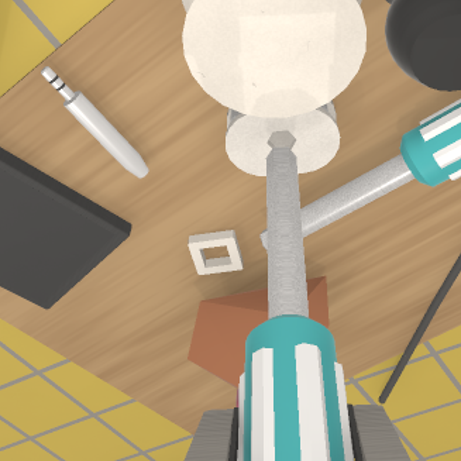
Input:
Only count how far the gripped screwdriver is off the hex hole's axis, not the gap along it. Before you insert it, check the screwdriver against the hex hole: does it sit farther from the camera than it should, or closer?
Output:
Closer
